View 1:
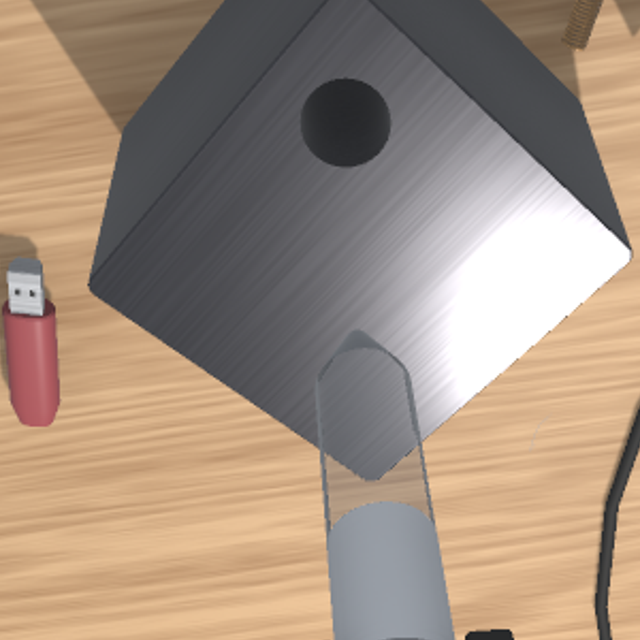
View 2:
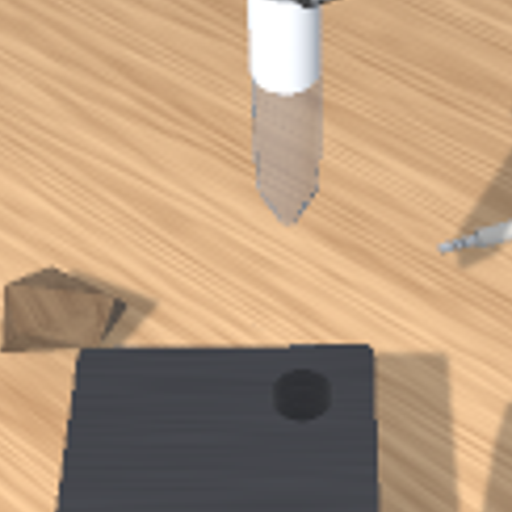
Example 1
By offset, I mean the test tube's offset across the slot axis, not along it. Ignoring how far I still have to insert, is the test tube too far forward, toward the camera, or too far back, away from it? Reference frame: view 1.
It's too far back.
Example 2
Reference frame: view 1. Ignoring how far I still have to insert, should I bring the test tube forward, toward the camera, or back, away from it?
I should bring it forward.
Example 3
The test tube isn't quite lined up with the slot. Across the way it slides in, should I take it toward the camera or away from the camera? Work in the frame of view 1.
toward
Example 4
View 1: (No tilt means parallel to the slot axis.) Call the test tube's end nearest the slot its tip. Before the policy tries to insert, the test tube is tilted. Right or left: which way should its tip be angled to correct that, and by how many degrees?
Right, 2.4 degrees
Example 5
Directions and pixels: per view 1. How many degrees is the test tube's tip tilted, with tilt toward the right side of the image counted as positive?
-2.4°
